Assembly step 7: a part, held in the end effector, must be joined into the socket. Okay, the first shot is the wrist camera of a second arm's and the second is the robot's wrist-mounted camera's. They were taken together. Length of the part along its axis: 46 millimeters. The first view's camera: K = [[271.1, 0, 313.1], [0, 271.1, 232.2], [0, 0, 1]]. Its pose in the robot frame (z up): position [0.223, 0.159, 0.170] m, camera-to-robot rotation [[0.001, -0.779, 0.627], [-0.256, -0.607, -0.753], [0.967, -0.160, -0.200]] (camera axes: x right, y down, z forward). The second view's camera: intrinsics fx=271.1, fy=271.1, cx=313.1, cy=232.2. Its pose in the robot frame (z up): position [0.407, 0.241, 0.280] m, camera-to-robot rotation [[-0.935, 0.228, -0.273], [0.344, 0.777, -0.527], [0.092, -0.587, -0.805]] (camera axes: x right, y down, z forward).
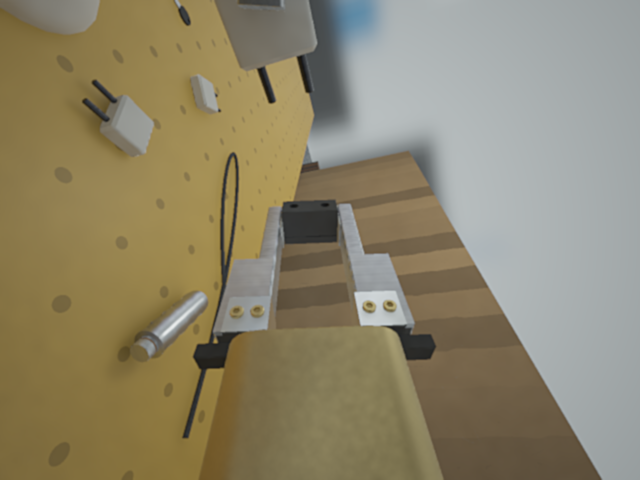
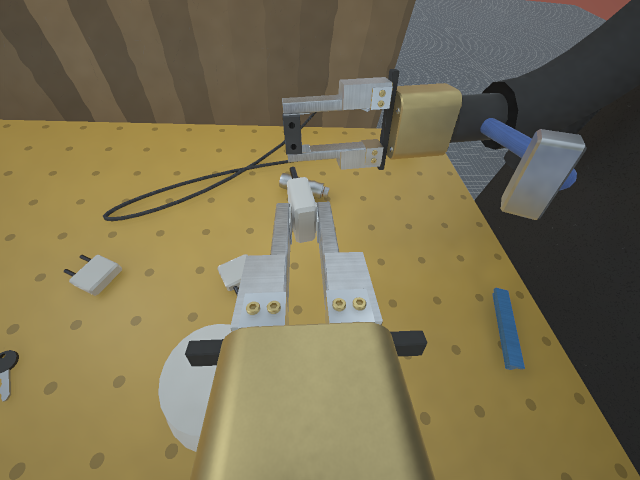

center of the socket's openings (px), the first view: (309, 205)
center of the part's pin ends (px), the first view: (291, 97)
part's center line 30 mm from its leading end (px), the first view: (269, 23)
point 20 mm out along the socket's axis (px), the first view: (308, 174)
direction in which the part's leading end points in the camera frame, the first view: [0.25, 0.69, 0.68]
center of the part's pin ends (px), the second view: (292, 178)
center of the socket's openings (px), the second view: (292, 136)
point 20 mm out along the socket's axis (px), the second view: (292, 146)
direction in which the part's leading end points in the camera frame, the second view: [-0.23, -0.79, 0.56]
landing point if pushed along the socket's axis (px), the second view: (293, 144)
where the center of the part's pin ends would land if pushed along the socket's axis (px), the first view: (297, 205)
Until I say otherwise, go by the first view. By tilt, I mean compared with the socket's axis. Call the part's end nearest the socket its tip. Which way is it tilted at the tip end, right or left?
right
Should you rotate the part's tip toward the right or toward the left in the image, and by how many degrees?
Toward the left, 13.4°
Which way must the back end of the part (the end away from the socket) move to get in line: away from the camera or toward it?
Away from the camera
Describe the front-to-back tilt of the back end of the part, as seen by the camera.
Leaning toward the camera
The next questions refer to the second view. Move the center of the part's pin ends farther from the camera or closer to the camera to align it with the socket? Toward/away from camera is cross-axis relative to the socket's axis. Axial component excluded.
closer
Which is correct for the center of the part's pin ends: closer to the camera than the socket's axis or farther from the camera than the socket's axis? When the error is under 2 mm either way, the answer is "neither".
farther
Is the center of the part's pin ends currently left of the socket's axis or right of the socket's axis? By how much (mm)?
right, 0.6 mm
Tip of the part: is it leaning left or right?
Left.
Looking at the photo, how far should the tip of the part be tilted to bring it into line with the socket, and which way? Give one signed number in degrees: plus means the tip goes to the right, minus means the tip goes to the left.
11.6°
